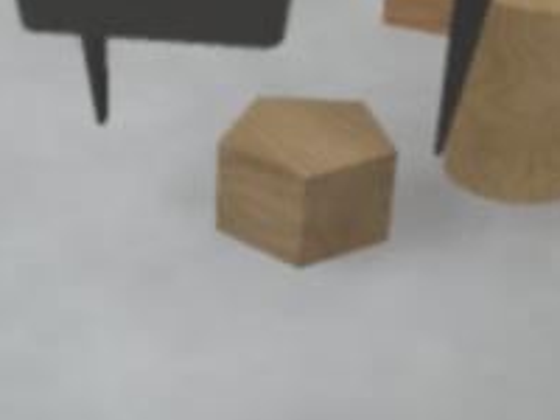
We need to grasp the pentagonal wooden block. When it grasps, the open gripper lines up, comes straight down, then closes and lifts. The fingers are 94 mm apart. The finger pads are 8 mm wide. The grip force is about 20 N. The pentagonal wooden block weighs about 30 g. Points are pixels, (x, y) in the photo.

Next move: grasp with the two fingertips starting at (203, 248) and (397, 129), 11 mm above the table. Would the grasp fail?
No
